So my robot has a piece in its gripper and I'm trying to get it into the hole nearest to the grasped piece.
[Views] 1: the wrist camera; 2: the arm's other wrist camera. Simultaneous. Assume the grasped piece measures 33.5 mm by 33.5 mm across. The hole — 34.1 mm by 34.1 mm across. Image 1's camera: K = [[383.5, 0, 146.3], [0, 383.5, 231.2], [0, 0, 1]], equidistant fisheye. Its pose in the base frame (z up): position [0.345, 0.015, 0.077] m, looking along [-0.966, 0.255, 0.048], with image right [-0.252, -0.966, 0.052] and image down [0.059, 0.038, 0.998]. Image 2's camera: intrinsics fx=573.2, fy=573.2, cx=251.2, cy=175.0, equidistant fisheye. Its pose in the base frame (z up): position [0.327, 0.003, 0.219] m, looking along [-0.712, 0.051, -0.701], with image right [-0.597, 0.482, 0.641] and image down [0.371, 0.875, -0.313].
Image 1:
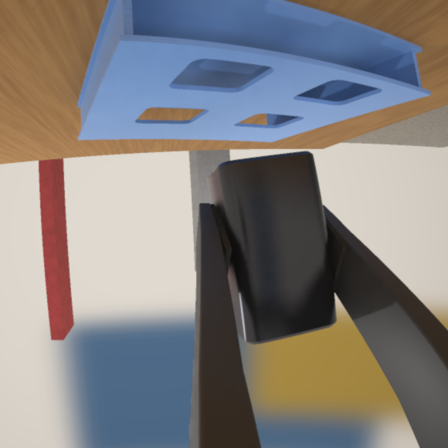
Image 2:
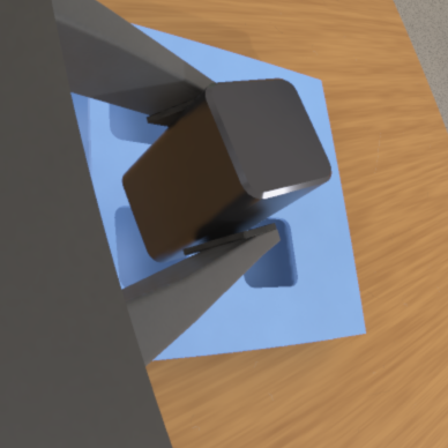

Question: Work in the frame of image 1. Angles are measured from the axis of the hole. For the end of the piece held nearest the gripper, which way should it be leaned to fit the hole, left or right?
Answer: left

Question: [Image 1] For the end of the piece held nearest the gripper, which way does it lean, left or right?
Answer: right

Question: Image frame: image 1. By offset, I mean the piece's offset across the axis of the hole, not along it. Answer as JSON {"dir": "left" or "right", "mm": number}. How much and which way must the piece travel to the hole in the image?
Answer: {"dir": "left", "mm": 10.8}

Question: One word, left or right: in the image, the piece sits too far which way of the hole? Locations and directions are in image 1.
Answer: right

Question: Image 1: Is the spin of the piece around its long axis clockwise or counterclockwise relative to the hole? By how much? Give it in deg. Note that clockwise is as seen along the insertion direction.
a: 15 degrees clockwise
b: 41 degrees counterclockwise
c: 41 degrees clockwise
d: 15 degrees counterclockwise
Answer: d

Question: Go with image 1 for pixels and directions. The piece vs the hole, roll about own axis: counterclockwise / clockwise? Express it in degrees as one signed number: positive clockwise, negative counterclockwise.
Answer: -15

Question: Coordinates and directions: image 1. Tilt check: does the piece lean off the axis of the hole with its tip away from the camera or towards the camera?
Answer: Away

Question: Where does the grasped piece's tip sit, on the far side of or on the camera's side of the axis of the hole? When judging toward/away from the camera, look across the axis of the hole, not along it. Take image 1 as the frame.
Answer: Camera's side

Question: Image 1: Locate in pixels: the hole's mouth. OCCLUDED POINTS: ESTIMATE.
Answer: [219, 77]

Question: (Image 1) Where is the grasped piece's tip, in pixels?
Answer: [256, 164]

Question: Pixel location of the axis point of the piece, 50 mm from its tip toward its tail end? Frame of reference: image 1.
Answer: [277, 303]

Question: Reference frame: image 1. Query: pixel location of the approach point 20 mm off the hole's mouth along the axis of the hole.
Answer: [224, 126]

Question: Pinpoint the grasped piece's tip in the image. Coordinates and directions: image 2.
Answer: [174, 209]

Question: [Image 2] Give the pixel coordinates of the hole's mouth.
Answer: [154, 248]

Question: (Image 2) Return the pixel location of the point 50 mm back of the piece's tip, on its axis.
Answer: [257, 145]

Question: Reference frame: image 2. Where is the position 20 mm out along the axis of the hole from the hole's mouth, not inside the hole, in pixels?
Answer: [181, 236]

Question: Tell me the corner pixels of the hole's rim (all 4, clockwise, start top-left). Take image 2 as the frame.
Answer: [113, 204], [184, 210], [193, 289], [120, 290]

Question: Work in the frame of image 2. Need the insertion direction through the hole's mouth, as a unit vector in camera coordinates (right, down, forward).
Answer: [-0.64, 0.31, 0.70]

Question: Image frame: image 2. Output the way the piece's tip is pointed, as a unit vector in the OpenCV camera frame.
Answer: [-0.56, 0.40, 0.73]

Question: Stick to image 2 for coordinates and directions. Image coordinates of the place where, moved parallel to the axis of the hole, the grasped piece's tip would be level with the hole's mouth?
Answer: [125, 234]

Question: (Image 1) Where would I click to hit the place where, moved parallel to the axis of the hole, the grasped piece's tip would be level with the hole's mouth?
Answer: [247, 68]
